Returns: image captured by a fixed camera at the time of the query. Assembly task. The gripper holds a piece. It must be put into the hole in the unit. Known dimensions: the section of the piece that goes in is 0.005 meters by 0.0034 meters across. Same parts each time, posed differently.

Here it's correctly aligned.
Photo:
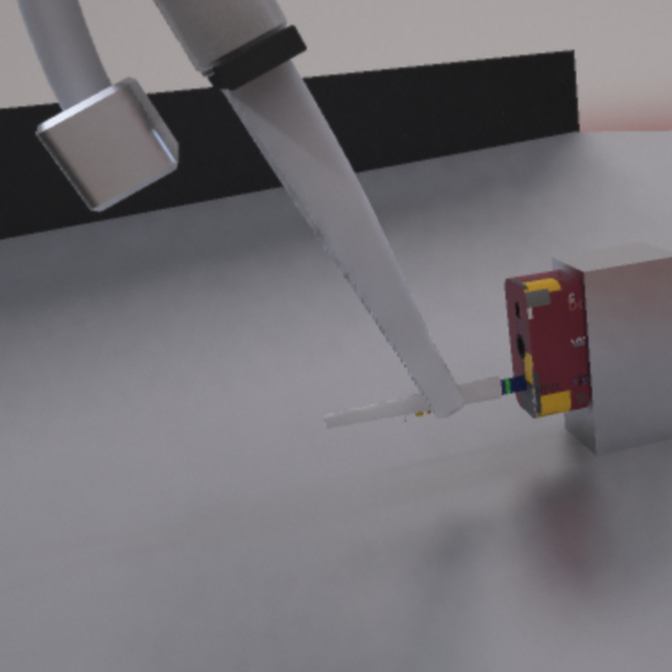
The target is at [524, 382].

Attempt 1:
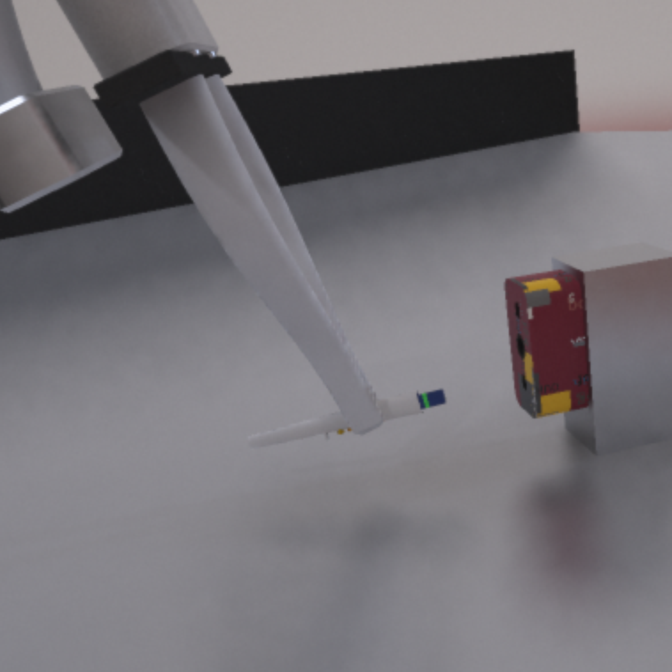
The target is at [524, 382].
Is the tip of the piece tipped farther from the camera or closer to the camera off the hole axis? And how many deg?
closer, 17.9 degrees
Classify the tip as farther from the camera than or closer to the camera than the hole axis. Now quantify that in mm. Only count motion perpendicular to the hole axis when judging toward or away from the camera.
farther, 3 mm
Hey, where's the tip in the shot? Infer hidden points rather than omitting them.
[444, 395]
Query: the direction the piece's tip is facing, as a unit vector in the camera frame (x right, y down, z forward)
[0.97, -0.24, -0.03]

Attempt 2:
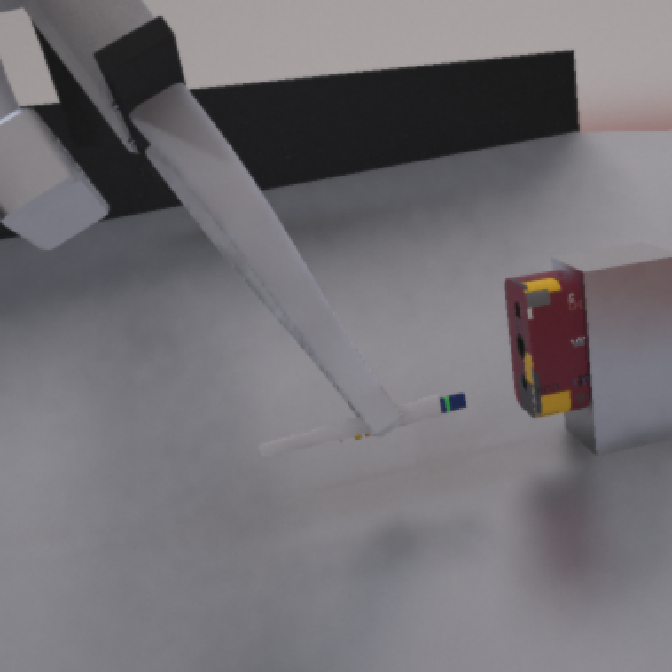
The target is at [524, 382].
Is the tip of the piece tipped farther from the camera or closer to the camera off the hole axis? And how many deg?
closer, 1.1 degrees
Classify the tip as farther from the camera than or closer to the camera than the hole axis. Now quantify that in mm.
farther, 1 mm
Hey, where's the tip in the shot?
[464, 398]
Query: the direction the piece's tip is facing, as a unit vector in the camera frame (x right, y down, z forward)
[0.93, -0.24, 0.26]

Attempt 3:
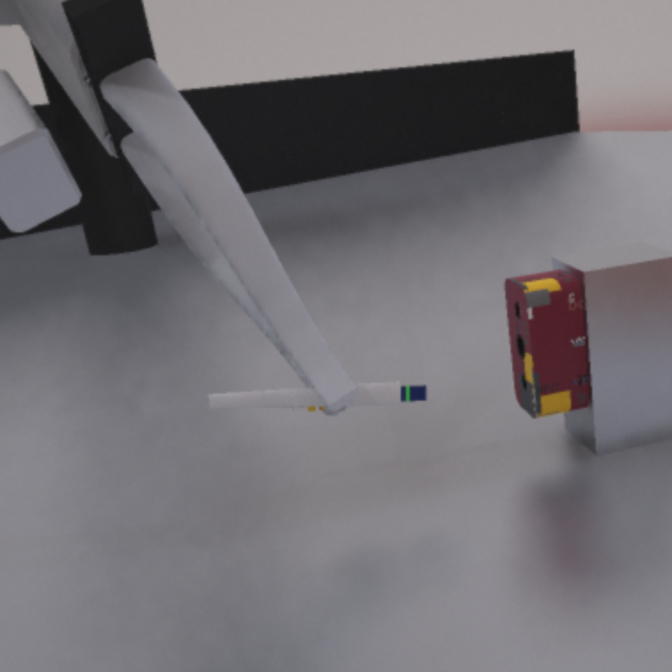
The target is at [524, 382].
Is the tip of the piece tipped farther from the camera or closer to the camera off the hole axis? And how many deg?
farther, 2.0 degrees
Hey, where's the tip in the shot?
[425, 392]
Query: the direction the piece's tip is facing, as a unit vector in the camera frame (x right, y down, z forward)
[0.95, -0.04, 0.31]

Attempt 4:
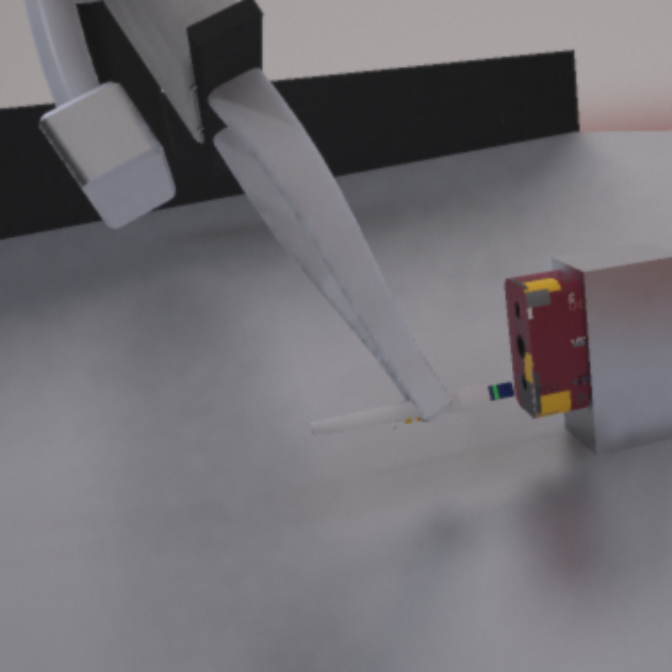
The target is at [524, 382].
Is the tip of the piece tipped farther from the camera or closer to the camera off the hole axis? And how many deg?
farther, 0.1 degrees
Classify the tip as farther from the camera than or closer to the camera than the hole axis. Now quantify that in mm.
farther, 2 mm
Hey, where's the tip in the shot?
[512, 389]
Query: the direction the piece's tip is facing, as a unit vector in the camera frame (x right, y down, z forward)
[0.94, -0.19, 0.28]

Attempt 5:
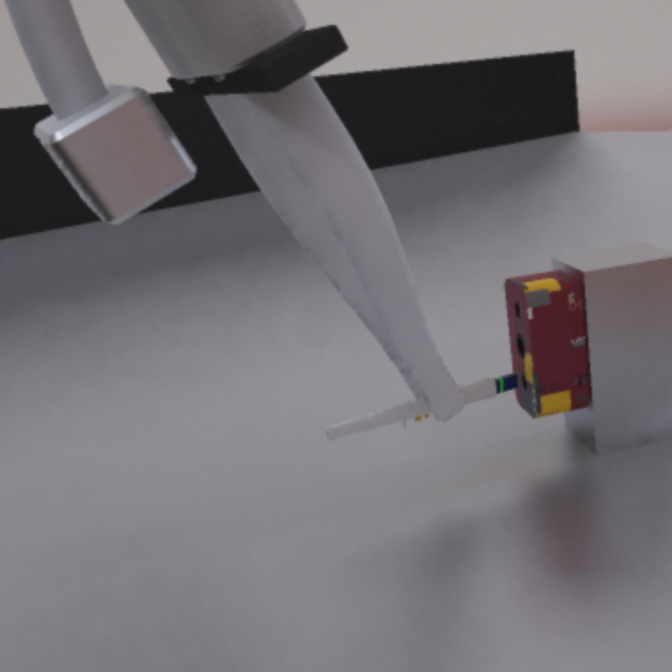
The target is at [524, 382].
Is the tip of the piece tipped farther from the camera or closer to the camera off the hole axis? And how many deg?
farther, 9.8 degrees
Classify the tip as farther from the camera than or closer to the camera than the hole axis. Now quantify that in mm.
farther, 4 mm
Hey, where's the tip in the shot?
[515, 379]
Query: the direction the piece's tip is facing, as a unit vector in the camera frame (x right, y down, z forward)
[0.86, -0.26, 0.44]

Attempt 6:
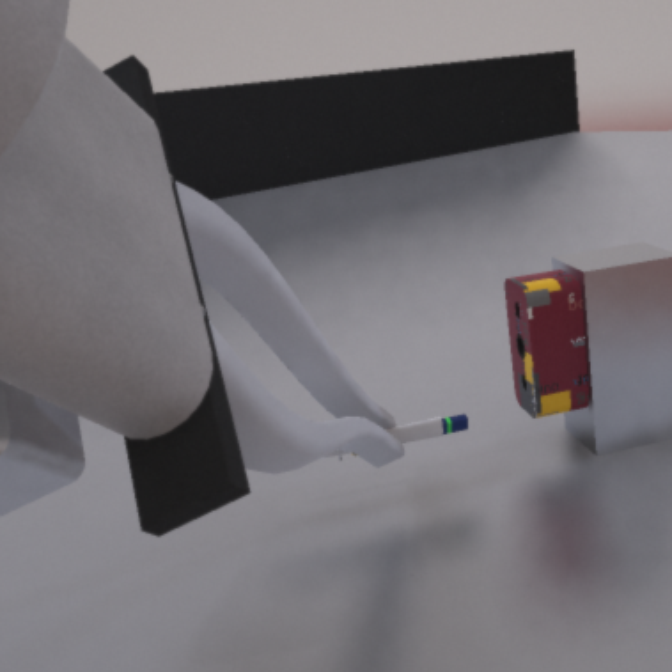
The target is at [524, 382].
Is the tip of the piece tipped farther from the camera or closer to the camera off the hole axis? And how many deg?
0.0 degrees
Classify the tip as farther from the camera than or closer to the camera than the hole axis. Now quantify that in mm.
closer, 5 mm
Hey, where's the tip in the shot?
[466, 421]
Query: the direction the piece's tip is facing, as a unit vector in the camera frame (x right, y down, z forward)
[0.94, -0.19, 0.28]

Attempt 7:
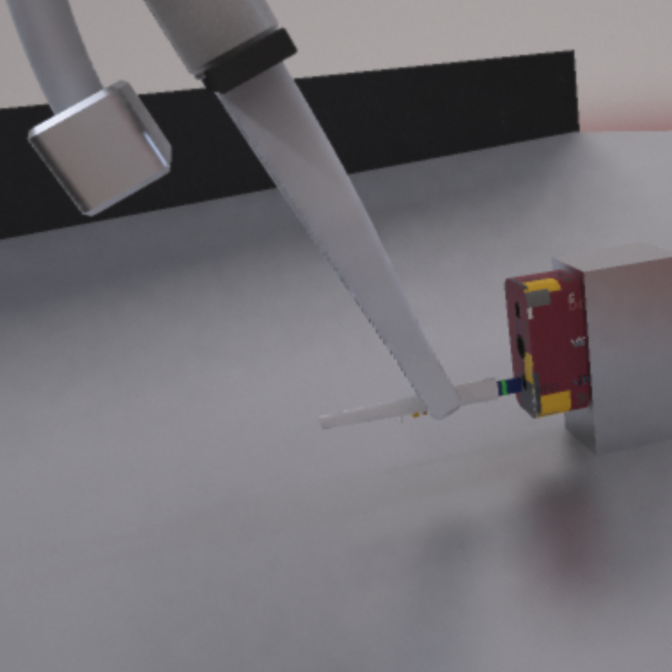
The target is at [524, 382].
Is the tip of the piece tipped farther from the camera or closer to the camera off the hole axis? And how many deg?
farther, 0.1 degrees
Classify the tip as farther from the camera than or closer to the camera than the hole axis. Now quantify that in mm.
0 mm
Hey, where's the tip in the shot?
[520, 383]
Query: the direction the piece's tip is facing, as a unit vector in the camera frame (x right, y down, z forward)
[0.94, -0.19, 0.28]
